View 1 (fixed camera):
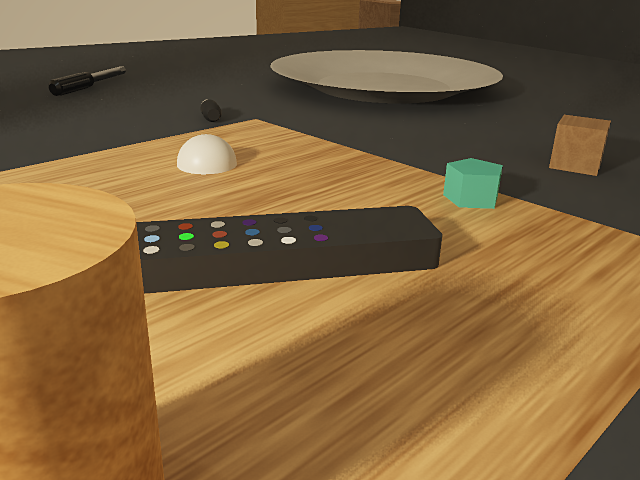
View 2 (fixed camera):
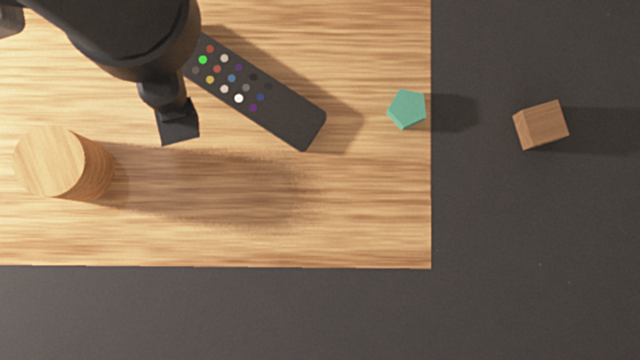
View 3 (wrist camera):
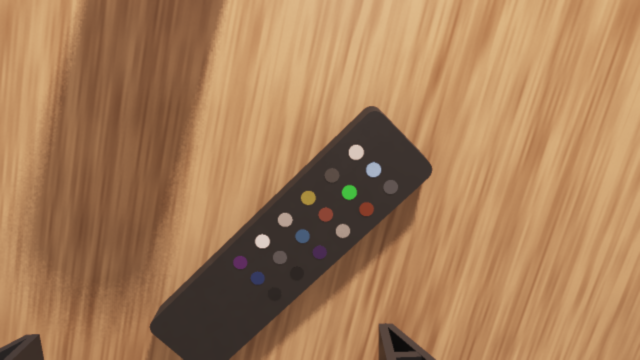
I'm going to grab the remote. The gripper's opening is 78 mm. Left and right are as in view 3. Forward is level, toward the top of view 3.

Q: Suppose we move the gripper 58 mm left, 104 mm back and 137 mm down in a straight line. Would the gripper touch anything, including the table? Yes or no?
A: No
